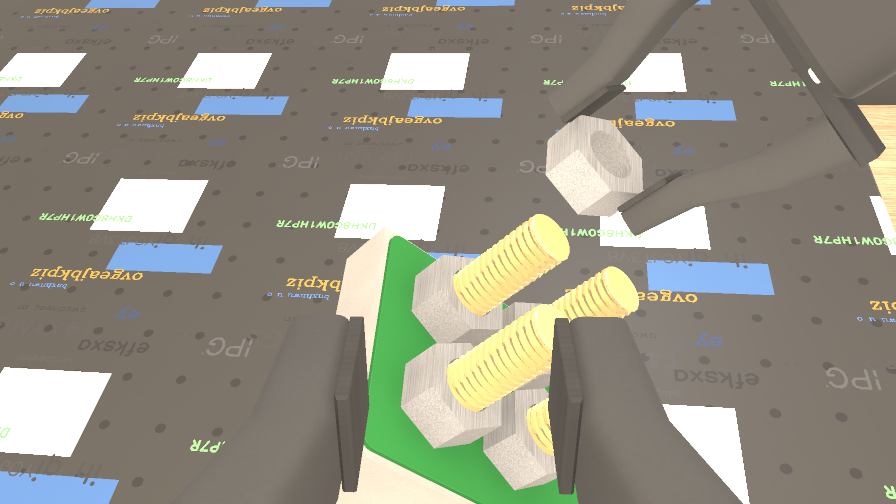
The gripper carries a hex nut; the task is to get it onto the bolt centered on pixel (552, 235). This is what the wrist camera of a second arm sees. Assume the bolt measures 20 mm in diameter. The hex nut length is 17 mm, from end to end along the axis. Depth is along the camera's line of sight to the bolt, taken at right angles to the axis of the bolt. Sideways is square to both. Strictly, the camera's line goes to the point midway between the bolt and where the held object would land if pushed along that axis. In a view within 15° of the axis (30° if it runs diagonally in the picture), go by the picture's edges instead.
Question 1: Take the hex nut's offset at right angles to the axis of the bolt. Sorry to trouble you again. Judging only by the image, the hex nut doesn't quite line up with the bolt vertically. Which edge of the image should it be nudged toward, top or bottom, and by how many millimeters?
Bottom, 11 mm
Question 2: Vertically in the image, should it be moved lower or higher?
Lower
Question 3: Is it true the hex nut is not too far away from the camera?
No
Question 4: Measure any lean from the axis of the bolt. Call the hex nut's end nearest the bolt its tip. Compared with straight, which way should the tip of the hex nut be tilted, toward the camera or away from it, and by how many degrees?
Toward the camera, 8°
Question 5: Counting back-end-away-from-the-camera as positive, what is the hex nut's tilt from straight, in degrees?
-8 degrees
